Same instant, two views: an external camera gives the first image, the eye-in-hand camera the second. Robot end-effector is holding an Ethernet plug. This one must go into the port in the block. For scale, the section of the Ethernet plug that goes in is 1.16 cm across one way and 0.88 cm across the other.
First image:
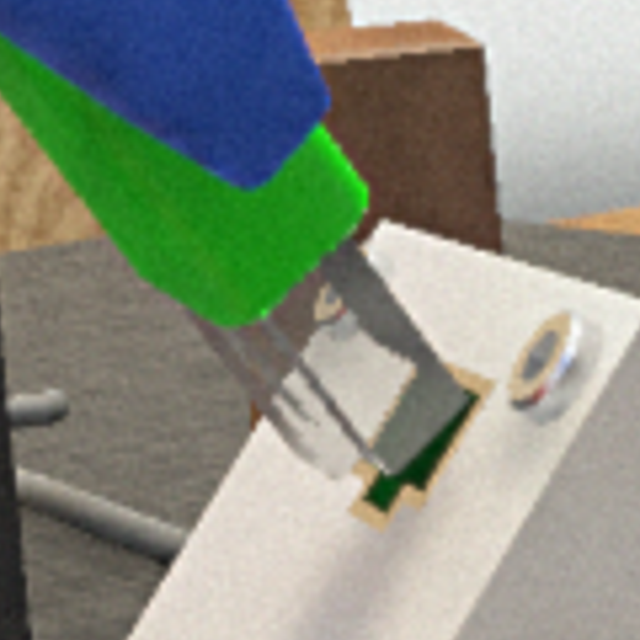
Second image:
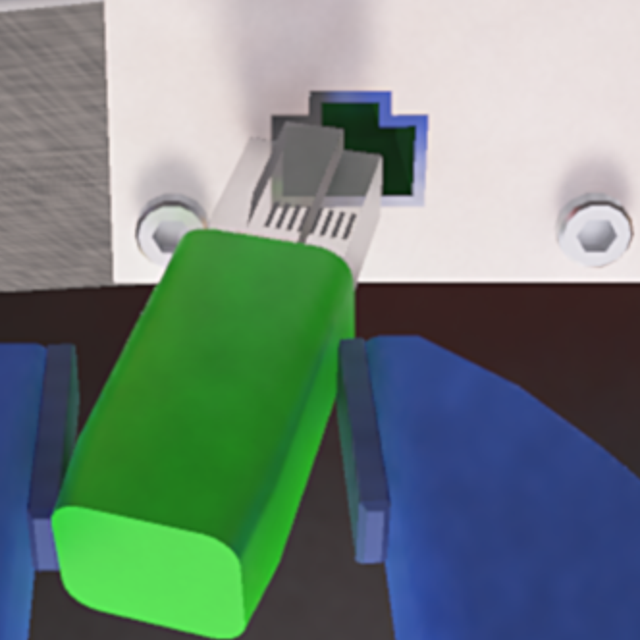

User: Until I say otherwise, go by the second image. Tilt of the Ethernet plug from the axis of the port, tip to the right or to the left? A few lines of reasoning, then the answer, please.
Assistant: Tip at (316, 174)
30 mm back along its center line: (209, 428)
If it were straight, that would be at (340, 340)
The difference has a component of 148.5 px to the left
At about 14.33 px/mm, that's 148.5 / 14.33 = 10.4 mm
Its back end leans asin(10.4 / 30) = 20° that way, so its tip points to the right
Final answer: Right

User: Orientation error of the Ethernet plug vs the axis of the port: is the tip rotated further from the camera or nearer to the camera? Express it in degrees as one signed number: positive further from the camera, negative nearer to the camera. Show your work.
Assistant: Tip at (316, 174)
30 mm back along its center line: (209, 428)
If it were straight, that would be at (340, 340)
The difference has a component of 84.8 px further from the camera
At about 12.62 px/mm, that's 84.8 / 12.62 = 6.7 mm
Its back end leans asin(6.7 / 30) = 13° that way, so its tip points nearer to the camera
Final answer: -13

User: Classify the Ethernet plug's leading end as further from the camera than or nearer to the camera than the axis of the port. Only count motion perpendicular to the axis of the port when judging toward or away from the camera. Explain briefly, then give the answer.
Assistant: The second image: tip at (316, 174), port at (348, 161)
The first image: tip at (381, 408), port at (421, 429)
Let g be the gap along the axis, d the offset away from the second image's camera, and s the offset to the right in the second image
s ≈ -3.0 mm
In the second image it looks 0.6 mm out along the axis: 0.37 g + 0.93 d + 0.03 s = 0.6
In the first image it looks 2.7 mm out along the axis: 0.94 g + 0.08 d + 0.34 s = 2.7
Solving: g = 4.0 mm, d = -0.9 mm
Final answer: Nearer
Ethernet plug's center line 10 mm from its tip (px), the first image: (298, 296)
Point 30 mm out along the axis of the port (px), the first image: (18, 175)
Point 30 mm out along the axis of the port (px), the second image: (380, 317)
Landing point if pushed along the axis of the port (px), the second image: (313, 157)
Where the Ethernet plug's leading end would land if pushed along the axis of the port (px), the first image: (435, 442)

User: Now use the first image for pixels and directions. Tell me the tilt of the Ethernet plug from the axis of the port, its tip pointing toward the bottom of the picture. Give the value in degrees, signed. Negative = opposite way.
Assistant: 17

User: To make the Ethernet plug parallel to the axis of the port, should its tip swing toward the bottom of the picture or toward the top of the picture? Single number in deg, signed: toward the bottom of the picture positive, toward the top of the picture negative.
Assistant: -17
